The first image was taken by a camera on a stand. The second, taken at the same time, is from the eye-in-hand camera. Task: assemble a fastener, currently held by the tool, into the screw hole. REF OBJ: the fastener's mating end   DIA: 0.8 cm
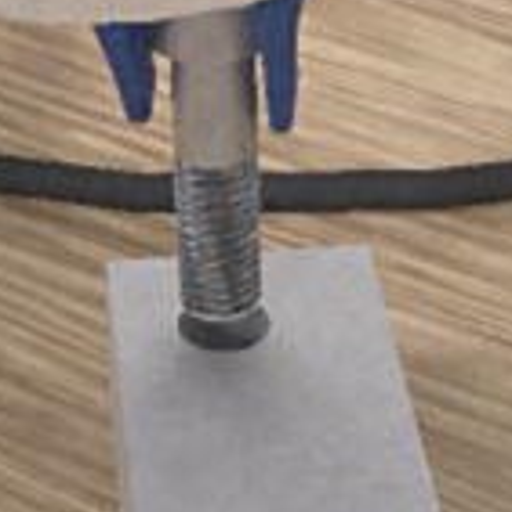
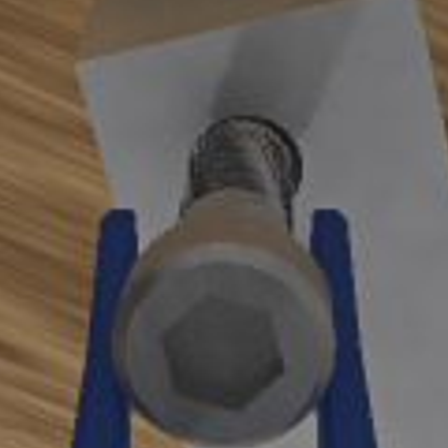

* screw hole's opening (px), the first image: (223, 323)
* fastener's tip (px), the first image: (220, 300)
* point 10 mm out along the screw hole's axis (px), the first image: (224, 240)
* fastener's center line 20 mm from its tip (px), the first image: (214, 118)
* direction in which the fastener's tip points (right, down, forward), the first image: [0.09, 0.81, 0.58]
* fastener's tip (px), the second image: (240, 168)
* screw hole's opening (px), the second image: (245, 169)
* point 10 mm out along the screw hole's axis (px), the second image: (247, 219)
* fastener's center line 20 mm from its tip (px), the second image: (231, 261)
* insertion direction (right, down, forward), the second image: [0.00, -0.30, 0.95]
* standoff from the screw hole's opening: 2 mm
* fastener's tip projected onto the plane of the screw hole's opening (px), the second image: (240, 158)
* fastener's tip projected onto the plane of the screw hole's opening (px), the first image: (220, 317)

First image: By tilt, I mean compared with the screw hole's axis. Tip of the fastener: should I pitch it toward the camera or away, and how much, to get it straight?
Away, 4.1°

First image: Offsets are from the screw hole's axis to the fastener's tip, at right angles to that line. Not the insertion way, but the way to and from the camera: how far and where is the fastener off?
1 mm too far from the camera

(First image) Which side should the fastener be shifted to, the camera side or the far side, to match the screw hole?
The camera side, 1 mm.
